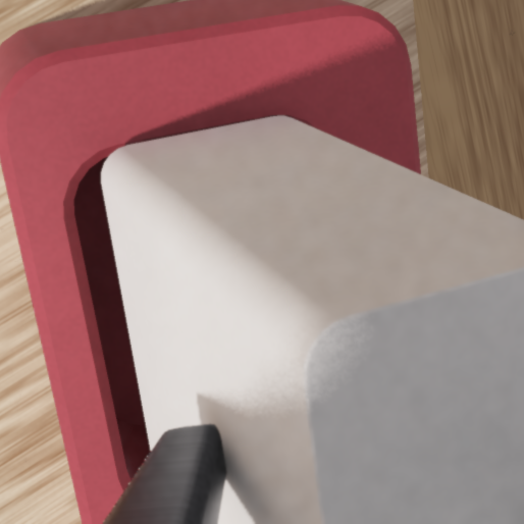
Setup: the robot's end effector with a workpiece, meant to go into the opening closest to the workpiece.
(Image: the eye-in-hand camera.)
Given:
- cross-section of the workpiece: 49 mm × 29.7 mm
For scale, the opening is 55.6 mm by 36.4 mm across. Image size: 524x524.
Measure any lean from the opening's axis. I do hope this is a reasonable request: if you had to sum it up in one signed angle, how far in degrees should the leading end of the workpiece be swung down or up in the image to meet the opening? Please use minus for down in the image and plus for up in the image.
+1.7°
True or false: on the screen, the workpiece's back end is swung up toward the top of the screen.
True
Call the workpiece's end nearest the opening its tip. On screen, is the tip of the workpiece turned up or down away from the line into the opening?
down
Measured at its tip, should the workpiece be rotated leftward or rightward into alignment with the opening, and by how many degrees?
Rightward, 4.4°
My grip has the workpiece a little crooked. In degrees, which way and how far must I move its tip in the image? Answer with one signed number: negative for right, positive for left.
-4.4°
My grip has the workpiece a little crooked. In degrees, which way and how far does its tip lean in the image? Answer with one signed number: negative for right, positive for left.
4.4°
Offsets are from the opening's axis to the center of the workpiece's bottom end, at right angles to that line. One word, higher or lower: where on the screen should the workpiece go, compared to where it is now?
lower
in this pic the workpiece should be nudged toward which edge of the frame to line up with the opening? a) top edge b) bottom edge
b
